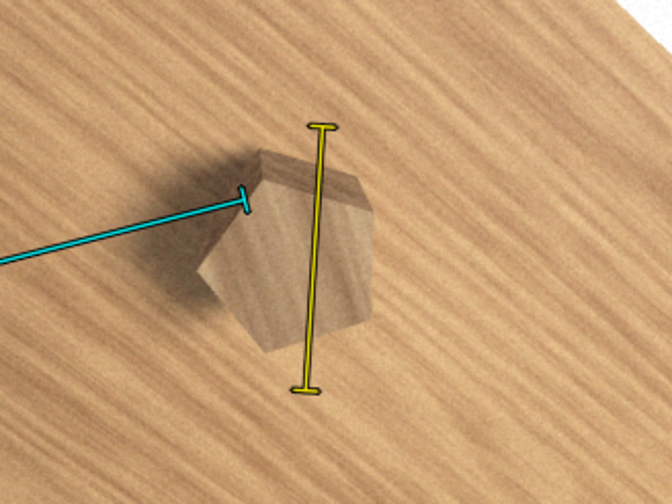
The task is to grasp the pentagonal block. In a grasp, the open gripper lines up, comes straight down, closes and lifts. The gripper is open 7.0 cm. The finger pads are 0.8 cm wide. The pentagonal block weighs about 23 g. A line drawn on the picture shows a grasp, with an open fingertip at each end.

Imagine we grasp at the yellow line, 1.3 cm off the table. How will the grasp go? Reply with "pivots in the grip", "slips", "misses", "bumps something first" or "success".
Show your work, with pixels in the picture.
Open fingertips: (305, 390) and (322, 126)
Way in: clear.
The fingers overlap it by 2.0 cm from their tips.
Width at the pads: 3.6 cm
Once gripped, the pads press on it about 20° from head-on.
Weight: about 23 g
Center of mass: (290, 246), 0.6 cm horizontally from the middle of where it's gripped
The pads can hold that.
Answer: success
